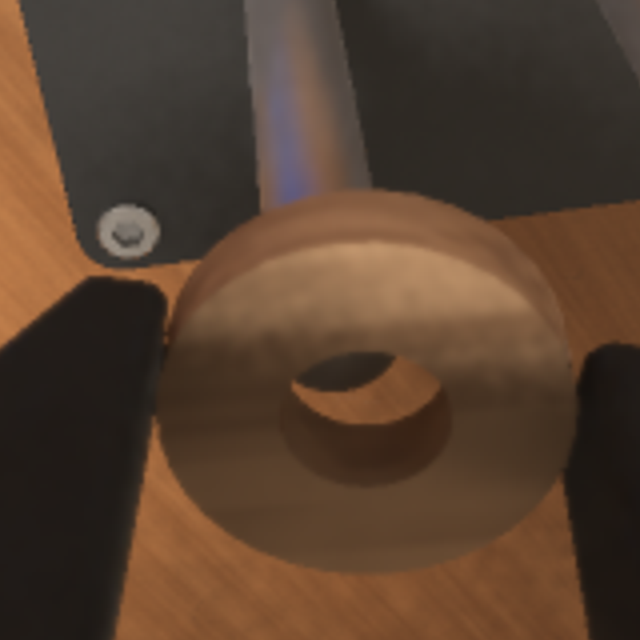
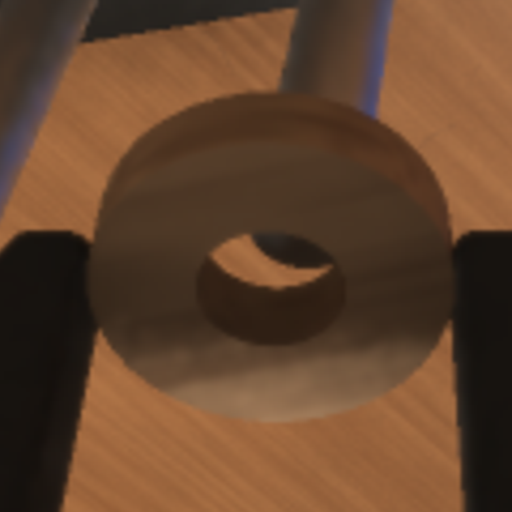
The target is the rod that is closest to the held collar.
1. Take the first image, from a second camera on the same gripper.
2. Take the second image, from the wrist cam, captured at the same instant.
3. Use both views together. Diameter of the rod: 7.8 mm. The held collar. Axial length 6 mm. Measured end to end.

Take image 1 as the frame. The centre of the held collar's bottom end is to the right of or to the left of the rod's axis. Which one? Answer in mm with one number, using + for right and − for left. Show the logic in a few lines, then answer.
Leading end at x=366, y=360, rod at x=336, y=341
Gap along the axis ≈ 1.3 mm
Pushed straight on, it lands at x=363, y=348
Its miss has a component of 25.9 px right
Scale that way ≈ 16.74 px/mm
Offset = 25.9 / 16.74 = 1.5 mm
Answer: +1.5
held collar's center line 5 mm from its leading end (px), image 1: x=366, y=413
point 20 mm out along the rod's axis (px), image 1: x=370, y=581
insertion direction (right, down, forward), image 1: [-0.08, -0.57, 0.82]
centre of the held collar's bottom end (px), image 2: x=275, y=232
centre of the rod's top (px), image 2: x=302, y=225
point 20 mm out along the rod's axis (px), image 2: x=258, y=450
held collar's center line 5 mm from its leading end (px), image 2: x=271, y=282
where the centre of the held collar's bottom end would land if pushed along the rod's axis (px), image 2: x=277, y=220
